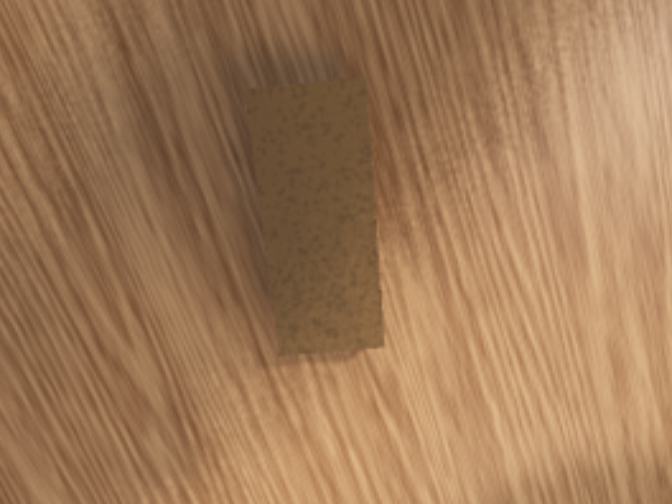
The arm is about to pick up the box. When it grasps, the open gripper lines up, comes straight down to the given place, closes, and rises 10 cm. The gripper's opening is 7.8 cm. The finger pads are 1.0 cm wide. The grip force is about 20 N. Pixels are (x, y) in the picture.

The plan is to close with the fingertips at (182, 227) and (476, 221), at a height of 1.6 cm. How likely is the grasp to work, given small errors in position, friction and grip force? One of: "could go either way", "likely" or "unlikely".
likely
